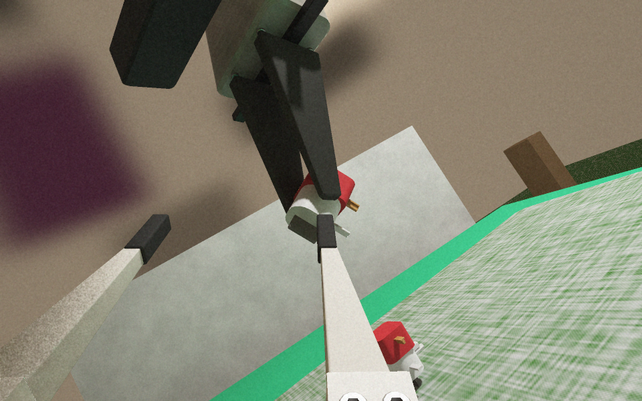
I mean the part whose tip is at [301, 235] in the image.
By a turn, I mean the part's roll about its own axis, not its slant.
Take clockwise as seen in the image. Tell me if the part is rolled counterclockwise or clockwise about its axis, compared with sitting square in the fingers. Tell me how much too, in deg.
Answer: 11.3° counterclockwise
